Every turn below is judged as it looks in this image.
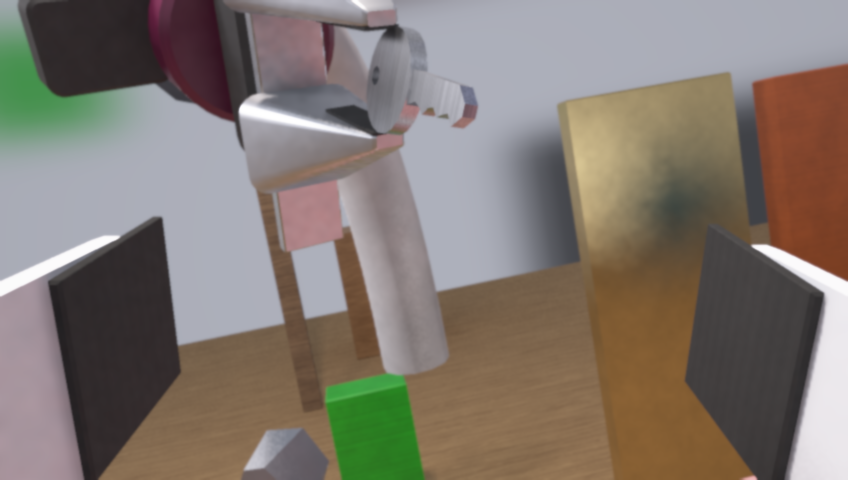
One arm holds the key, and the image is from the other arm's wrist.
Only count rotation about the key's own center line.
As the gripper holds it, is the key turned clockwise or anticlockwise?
clockwise
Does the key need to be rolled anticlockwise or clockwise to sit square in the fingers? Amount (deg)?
15° anticlockwise
